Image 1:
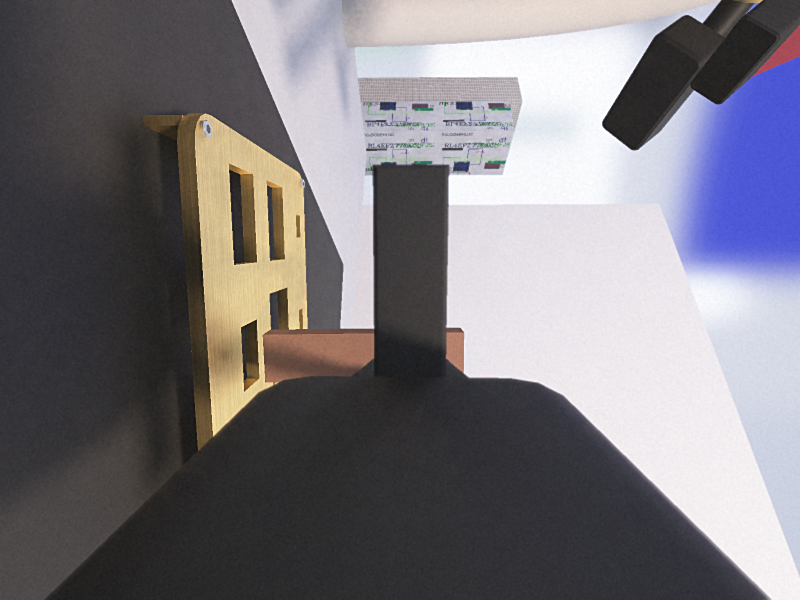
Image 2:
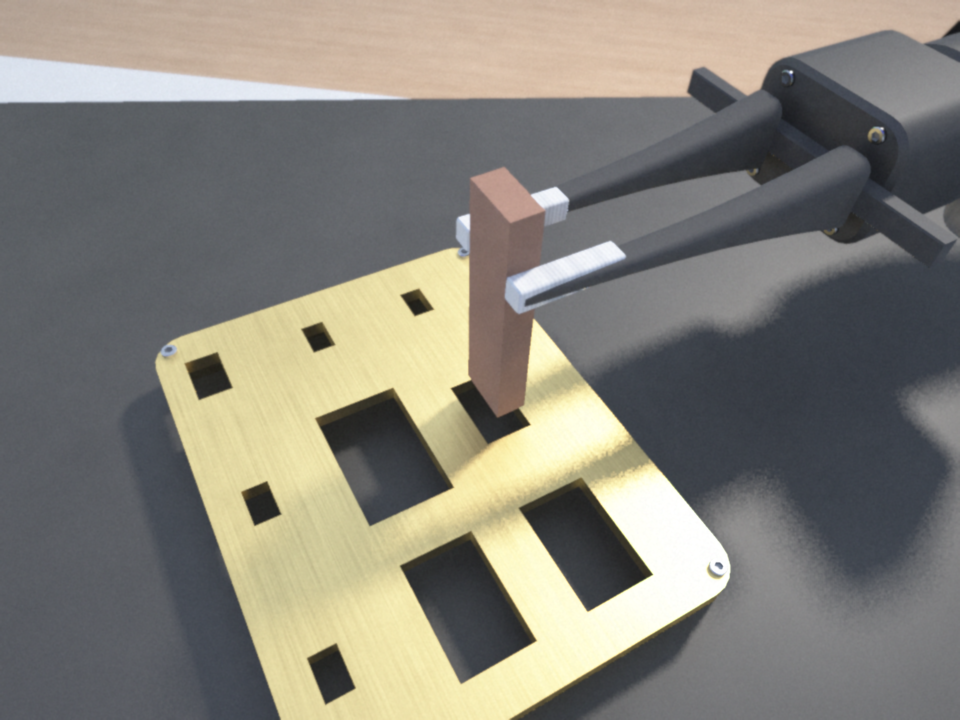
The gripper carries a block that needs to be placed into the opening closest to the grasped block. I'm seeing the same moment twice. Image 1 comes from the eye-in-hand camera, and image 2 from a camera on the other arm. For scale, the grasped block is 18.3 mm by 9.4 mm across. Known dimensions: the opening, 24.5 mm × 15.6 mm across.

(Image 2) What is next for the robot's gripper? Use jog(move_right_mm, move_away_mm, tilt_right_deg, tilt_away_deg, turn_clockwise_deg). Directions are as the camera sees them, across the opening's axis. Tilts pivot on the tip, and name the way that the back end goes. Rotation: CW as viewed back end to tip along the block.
jog(-1.3, -0.9, 1, 2, 0)
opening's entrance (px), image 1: (250, 354)
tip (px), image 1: (267, 355)
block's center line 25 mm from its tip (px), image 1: (333, 354)
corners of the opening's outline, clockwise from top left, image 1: (240, 327), (256, 319), (259, 378), (244, 391)
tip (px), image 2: (495, 390)
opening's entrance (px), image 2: (490, 406)
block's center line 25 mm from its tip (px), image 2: (498, 336)
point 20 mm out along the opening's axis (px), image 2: (493, 364)
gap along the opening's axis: 7.2 mm
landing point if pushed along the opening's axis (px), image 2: (494, 404)
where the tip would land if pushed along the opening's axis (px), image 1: (249, 355)
